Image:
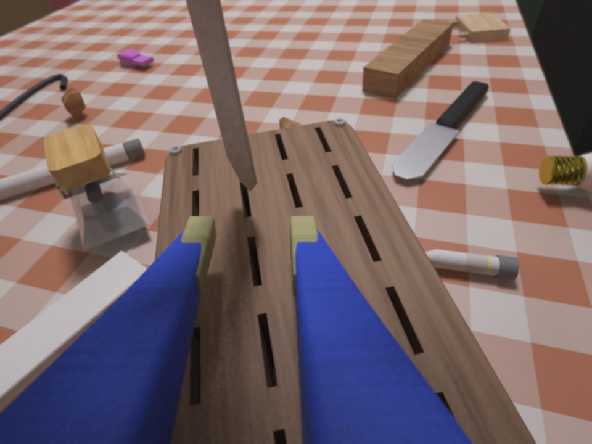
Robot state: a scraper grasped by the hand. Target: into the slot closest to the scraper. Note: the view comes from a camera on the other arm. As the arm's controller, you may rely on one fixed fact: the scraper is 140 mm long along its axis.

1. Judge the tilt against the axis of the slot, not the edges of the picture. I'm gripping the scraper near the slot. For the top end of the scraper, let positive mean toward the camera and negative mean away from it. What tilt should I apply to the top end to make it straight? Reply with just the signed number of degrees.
-2
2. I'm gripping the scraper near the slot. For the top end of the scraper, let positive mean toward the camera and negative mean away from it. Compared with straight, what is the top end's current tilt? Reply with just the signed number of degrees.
2
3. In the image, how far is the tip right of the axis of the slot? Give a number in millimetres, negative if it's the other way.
1
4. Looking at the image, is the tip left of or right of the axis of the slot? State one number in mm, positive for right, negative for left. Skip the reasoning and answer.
1
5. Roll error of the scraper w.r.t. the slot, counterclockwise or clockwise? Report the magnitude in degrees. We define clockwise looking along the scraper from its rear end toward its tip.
Counterclockwise, 24°
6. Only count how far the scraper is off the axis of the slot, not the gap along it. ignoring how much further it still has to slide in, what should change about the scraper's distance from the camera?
make it farther
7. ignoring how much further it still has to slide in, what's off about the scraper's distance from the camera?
it's too close
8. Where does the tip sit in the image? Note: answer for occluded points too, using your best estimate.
(245, 185)
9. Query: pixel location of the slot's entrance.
(245, 198)
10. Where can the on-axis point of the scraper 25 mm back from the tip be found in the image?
(232, 129)
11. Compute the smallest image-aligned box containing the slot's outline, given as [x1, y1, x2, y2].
[239, 181, 251, 217]
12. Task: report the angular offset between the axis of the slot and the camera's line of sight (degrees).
50°
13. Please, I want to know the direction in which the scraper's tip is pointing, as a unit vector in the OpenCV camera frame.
[0.08, 0.68, 0.73]
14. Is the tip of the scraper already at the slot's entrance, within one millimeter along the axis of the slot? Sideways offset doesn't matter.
No
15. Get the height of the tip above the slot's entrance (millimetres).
11 mm
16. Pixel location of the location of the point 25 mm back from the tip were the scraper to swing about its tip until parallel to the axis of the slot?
(232, 128)
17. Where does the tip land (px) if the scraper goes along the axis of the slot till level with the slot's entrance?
(249, 205)
